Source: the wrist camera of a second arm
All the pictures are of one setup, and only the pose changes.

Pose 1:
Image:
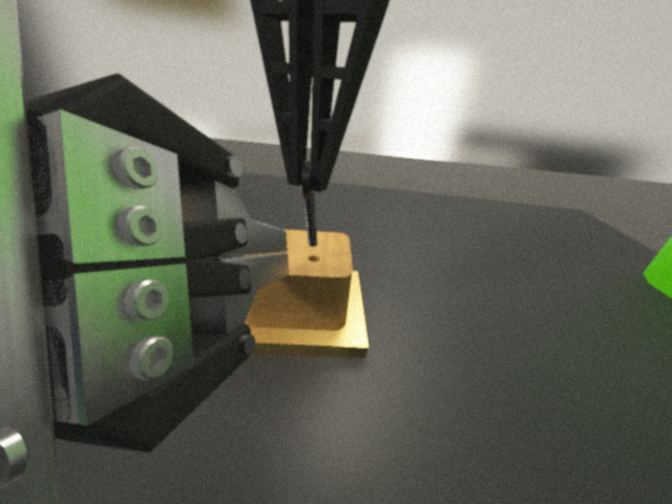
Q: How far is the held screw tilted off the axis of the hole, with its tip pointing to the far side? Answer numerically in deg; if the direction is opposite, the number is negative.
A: 10.2

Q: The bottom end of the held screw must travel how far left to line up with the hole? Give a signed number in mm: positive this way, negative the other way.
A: -0.7

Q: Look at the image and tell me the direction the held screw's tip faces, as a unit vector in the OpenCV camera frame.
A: [0.01, 0.77, 0.64]

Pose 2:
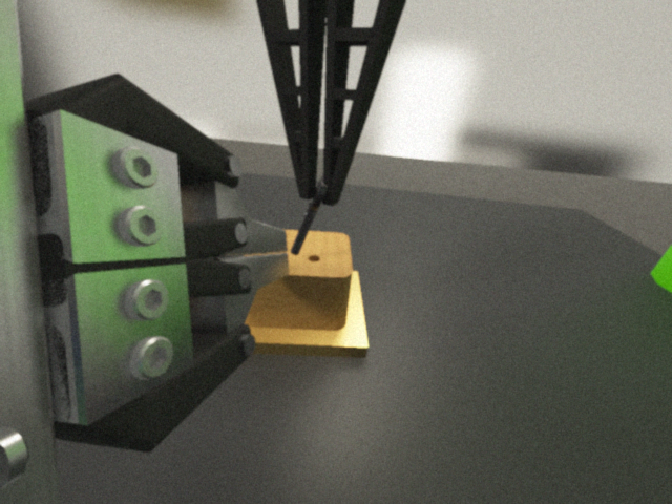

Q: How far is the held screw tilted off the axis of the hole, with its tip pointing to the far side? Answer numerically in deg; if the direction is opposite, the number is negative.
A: 6.5

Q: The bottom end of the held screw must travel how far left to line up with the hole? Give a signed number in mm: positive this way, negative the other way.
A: -8.2

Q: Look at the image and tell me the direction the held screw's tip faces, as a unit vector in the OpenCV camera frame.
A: [-0.39, 0.76, 0.52]

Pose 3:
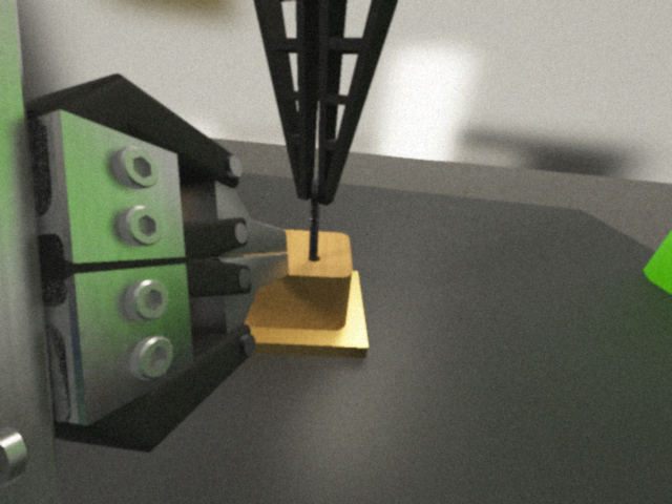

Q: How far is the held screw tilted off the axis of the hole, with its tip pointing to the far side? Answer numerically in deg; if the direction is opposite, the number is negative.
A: -0.1

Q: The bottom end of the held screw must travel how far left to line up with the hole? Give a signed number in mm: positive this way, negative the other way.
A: -0.4

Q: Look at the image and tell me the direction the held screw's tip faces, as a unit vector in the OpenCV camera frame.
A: [-0.07, 0.87, 0.49]

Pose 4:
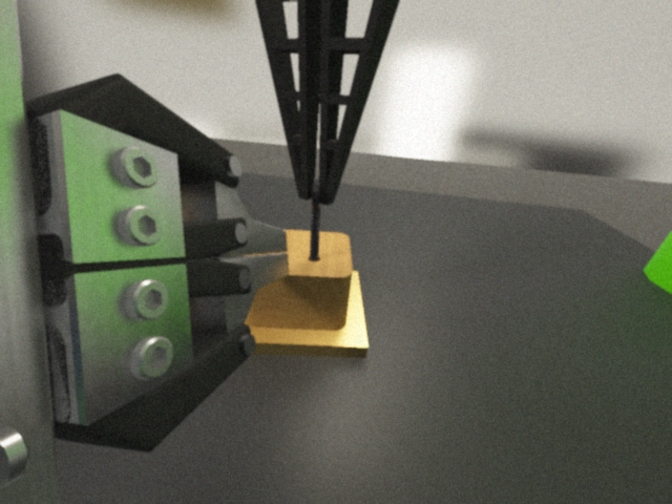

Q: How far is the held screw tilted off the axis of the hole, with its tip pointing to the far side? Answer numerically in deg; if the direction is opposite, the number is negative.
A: 0.0

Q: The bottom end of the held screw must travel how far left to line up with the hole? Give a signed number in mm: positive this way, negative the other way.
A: 0.0

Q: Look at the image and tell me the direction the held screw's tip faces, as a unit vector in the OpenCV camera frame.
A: [-0.07, 0.87, 0.49]

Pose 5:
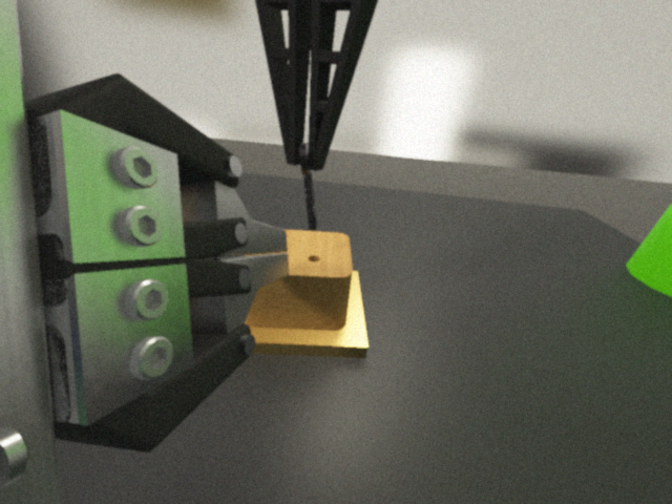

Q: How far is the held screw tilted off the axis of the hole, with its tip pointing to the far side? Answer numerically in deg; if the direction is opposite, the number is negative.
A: -0.7

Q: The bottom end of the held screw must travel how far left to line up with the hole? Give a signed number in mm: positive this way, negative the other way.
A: -0.8

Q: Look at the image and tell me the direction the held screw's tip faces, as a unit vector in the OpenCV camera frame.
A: [0.06, 0.87, 0.49]

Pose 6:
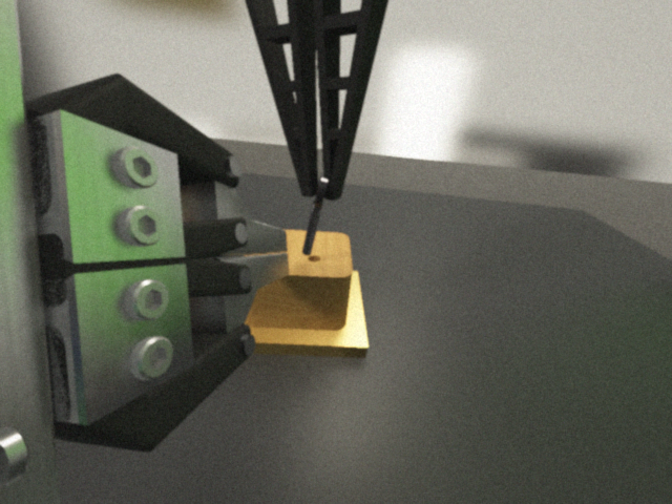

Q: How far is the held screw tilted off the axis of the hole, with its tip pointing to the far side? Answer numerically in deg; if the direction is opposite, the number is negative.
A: 6.6

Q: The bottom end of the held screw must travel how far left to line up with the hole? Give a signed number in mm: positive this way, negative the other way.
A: -3.3

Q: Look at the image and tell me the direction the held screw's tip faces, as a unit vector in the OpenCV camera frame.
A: [-0.24, 0.79, 0.56]

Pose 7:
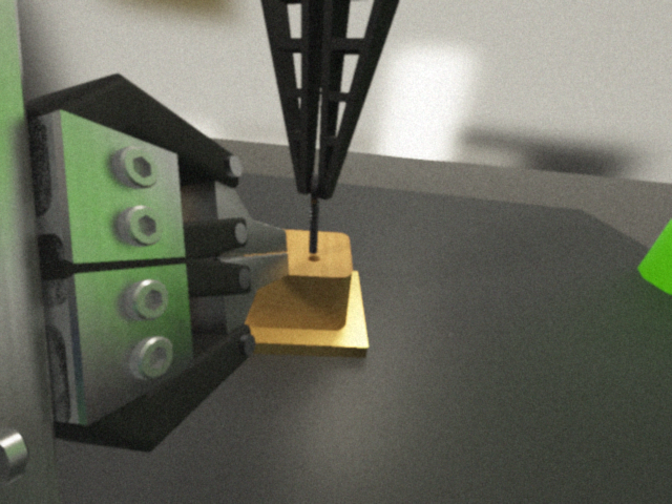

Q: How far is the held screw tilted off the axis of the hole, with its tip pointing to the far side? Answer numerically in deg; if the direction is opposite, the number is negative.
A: 0.0

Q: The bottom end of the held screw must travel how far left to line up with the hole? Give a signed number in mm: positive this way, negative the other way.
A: -0.5

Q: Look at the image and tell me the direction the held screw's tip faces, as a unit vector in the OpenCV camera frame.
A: [-0.07, 0.87, 0.49]
